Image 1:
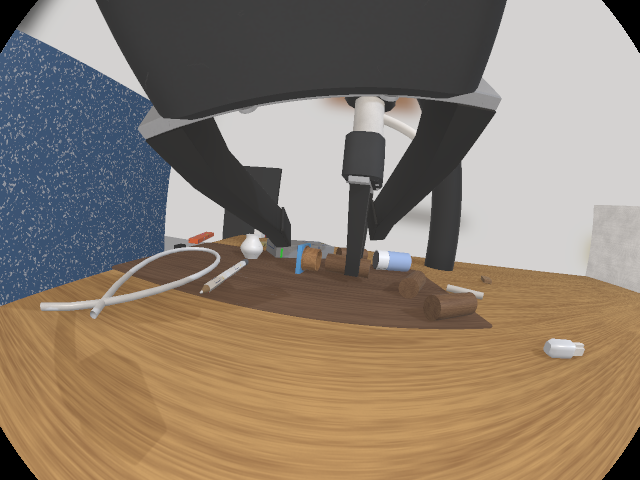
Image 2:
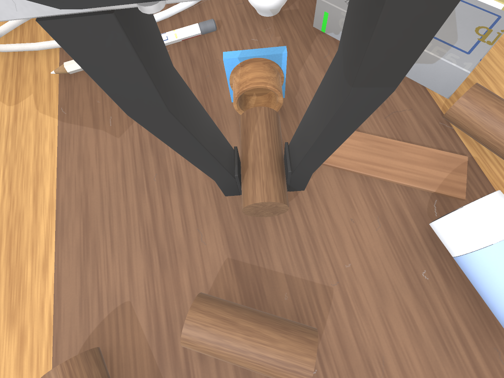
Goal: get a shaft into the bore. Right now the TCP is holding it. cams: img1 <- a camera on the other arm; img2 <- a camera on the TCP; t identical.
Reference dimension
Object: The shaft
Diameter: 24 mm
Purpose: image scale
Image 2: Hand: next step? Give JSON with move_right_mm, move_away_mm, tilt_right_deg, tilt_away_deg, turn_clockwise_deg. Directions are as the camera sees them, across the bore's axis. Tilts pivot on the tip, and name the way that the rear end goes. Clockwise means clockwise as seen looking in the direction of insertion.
{"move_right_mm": 0.0, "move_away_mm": -0.1, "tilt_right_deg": 0, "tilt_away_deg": 0, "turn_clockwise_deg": 0}

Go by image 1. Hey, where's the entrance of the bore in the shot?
(318, 260)

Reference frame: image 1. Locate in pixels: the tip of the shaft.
(327, 262)

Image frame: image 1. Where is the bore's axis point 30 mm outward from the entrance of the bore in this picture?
(340, 264)

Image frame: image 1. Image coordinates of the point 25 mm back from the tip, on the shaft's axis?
(345, 265)

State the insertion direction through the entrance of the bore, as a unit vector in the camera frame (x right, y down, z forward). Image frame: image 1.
[-0.96, -0.15, 0.25]

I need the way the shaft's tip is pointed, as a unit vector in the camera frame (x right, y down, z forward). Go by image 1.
[-0.95, -0.14, 0.26]

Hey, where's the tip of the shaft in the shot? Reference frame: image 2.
(259, 120)

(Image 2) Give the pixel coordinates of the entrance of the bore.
(258, 103)

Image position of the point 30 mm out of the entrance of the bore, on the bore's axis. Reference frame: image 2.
(261, 146)

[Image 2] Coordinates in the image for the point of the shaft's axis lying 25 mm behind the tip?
(262, 156)

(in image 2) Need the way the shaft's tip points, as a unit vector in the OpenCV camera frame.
[-0.04, -0.92, 0.39]

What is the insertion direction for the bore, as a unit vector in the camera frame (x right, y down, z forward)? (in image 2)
[-0.05, -0.92, 0.39]

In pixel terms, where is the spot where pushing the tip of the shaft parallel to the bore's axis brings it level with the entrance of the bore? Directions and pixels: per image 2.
(258, 104)

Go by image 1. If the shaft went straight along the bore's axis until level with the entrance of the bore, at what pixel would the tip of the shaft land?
(318, 260)
